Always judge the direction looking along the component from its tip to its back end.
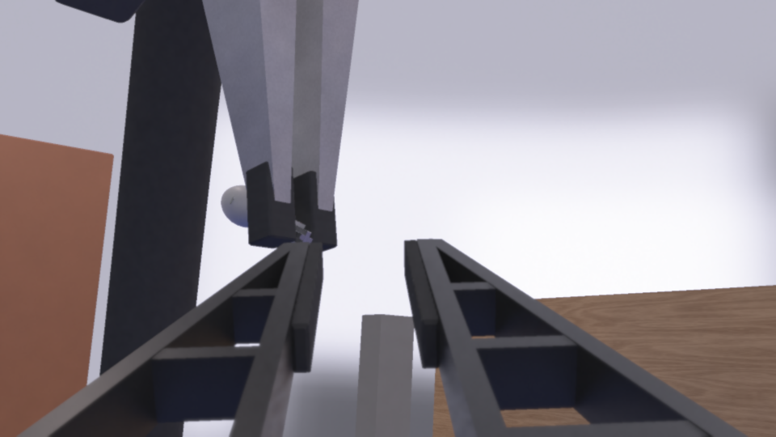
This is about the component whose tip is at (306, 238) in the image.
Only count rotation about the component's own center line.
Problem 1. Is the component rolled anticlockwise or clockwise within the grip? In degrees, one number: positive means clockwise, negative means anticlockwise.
12
